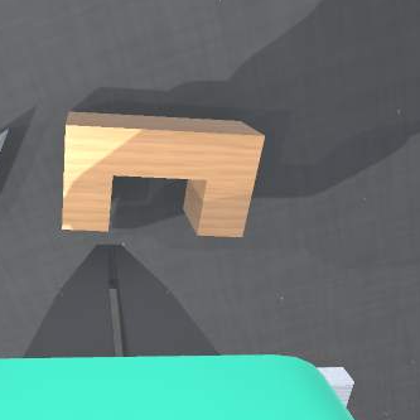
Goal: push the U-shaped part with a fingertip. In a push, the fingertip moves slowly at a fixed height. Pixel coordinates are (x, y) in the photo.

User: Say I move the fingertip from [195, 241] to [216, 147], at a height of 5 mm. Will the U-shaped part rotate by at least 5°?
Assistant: Yes.
